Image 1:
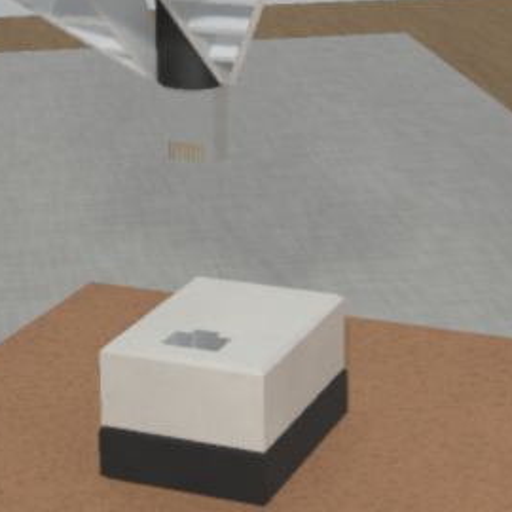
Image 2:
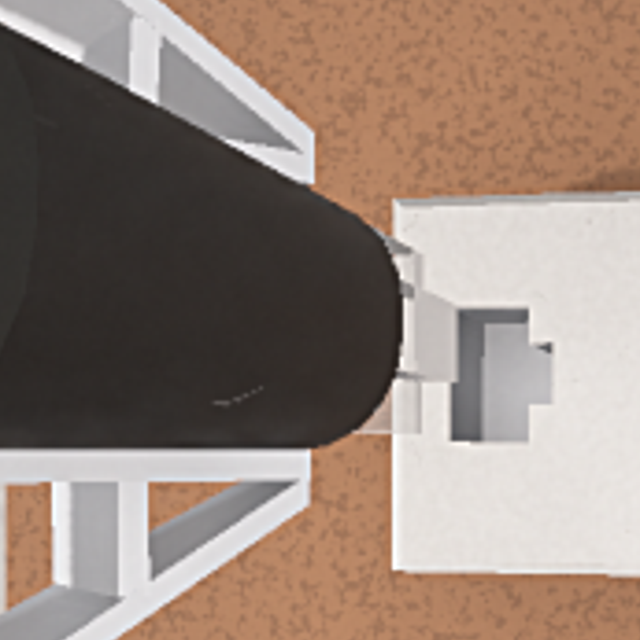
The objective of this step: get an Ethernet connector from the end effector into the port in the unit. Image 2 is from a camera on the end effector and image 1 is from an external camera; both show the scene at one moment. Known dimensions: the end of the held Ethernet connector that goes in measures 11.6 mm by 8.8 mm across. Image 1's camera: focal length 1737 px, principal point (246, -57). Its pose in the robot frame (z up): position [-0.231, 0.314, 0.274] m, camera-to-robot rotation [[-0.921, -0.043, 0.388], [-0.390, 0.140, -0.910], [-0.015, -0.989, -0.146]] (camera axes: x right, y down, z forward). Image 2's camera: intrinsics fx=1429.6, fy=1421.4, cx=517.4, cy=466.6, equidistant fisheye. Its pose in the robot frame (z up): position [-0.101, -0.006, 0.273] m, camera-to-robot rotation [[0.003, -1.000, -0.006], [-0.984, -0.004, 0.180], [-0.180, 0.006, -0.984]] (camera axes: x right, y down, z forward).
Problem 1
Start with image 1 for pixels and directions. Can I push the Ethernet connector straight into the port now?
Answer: Yes. It's lined up and straight, so guide it straight in.

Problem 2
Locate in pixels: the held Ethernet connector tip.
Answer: (193, 158)

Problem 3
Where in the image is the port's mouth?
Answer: (196, 341)

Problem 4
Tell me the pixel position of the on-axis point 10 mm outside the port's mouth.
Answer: (195, 292)

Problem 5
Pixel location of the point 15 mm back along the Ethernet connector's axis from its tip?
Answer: (192, 82)

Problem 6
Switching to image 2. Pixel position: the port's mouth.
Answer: (488, 374)

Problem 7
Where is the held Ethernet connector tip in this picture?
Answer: (374, 345)

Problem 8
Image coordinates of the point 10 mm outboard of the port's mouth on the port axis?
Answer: (464, 367)

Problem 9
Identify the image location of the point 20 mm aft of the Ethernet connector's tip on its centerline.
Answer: (265, 316)

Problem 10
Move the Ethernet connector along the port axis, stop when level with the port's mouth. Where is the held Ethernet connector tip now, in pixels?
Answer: (488, 377)

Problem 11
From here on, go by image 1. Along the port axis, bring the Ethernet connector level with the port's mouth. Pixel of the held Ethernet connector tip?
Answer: (197, 341)
